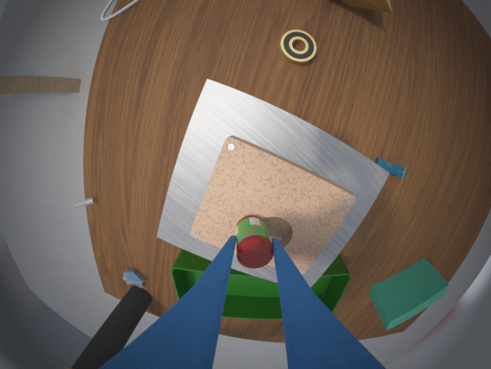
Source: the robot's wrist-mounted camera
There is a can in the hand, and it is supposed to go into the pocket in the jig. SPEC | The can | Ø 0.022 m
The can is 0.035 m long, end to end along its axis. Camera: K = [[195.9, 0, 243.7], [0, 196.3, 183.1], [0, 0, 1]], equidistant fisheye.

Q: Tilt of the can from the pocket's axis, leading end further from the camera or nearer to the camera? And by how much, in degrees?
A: Further, 2°
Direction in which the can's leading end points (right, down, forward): [-0.05, -0.29, 0.96]
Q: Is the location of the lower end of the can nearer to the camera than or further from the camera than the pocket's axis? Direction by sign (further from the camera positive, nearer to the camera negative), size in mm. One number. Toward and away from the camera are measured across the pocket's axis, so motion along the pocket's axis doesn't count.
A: -8.9
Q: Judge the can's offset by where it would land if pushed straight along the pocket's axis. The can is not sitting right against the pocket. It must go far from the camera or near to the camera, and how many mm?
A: Far from the camera, by 8.9 mm.
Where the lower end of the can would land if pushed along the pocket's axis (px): [250, 226]
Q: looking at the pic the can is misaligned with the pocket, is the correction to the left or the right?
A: to the right
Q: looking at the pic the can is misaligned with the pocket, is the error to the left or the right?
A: to the left
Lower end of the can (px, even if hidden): [250, 227]
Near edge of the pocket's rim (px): [271, 216]
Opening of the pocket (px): [272, 234]
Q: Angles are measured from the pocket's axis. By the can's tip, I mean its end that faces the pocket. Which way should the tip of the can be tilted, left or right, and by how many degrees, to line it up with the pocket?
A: Right, 6 degrees
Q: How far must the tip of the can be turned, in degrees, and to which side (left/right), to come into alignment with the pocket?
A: 6 degrees, right
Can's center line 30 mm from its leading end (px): [254, 251]
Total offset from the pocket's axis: 18.2 mm
